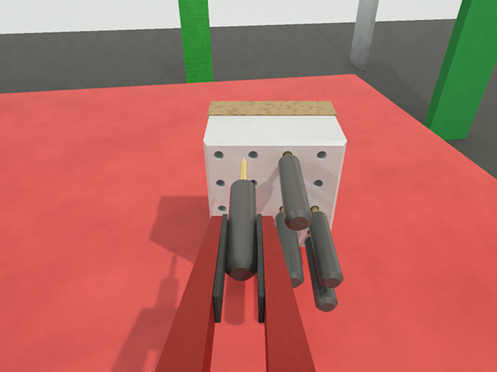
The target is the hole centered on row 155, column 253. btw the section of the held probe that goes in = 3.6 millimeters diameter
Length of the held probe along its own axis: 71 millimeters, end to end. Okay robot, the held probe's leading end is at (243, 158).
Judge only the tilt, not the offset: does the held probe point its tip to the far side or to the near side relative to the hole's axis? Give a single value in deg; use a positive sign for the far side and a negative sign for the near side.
-3

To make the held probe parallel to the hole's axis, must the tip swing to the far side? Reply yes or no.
yes

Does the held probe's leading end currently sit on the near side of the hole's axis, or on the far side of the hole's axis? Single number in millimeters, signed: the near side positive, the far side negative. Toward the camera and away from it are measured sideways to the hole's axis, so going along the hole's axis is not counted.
+4.7

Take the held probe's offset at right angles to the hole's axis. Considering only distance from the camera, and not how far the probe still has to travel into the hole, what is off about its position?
It is too close to the camera
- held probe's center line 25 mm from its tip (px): (243, 189)
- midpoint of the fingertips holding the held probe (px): (242, 225)
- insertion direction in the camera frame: [0.00, -0.58, 0.82]
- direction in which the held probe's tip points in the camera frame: [0.00, -0.62, 0.78]
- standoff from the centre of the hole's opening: 11.0 mm
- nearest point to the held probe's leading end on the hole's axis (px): (253, 166)
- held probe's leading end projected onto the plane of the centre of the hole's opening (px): (244, 147)
